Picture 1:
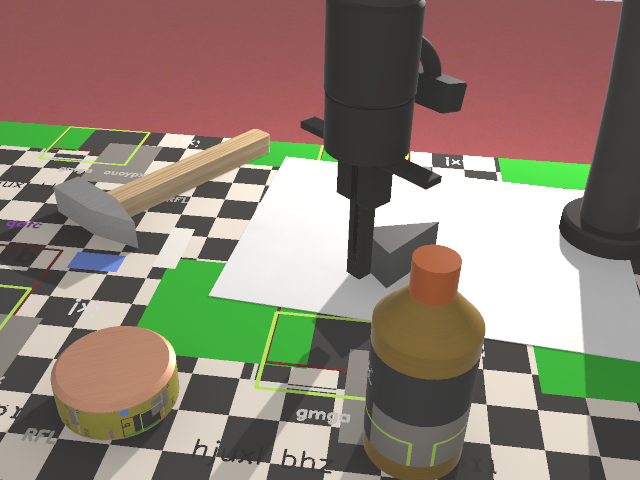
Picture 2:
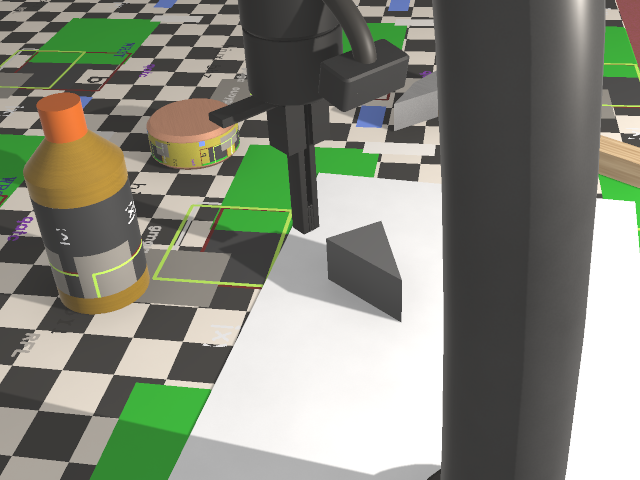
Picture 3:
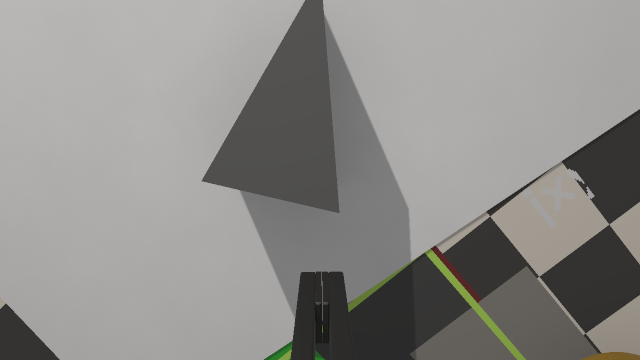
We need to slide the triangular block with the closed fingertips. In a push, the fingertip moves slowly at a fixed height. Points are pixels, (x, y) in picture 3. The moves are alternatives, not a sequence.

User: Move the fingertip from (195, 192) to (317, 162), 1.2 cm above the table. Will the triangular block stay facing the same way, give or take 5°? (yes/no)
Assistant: no

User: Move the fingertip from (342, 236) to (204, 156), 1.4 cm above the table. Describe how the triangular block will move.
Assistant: It slides, and turns clockwise by about 15° (seen from above).

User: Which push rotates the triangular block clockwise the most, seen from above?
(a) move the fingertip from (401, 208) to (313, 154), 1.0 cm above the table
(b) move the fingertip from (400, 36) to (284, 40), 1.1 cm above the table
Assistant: (a)
